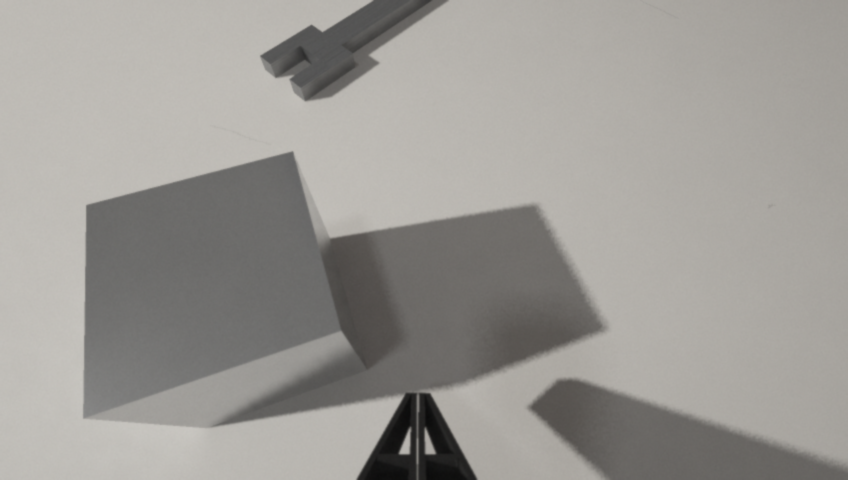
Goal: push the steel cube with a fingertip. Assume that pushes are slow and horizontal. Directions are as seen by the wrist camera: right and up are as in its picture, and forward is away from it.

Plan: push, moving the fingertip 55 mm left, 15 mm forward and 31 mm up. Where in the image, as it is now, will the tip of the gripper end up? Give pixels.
[241, 290]

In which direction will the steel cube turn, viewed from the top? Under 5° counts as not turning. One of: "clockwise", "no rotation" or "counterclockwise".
counterclockwise

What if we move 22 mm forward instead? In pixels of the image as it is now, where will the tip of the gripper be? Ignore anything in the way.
[418, 380]

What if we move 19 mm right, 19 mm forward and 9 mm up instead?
[476, 357]
